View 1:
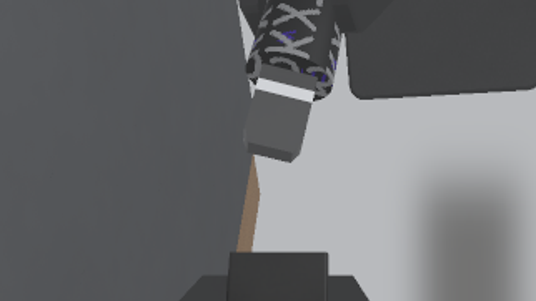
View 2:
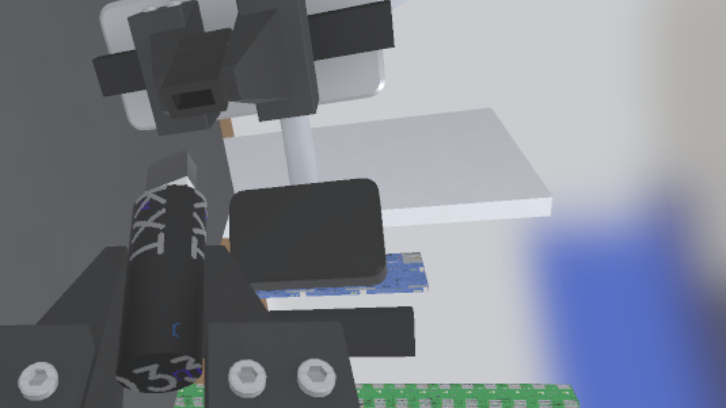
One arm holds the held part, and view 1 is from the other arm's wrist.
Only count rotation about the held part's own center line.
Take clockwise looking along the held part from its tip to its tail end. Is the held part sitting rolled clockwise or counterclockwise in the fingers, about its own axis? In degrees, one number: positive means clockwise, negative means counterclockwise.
25.7
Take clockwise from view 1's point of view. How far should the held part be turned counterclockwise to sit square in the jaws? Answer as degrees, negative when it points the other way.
25.7
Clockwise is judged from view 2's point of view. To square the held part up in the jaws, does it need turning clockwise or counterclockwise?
Clockwise
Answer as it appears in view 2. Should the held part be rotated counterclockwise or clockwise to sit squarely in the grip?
Clockwise
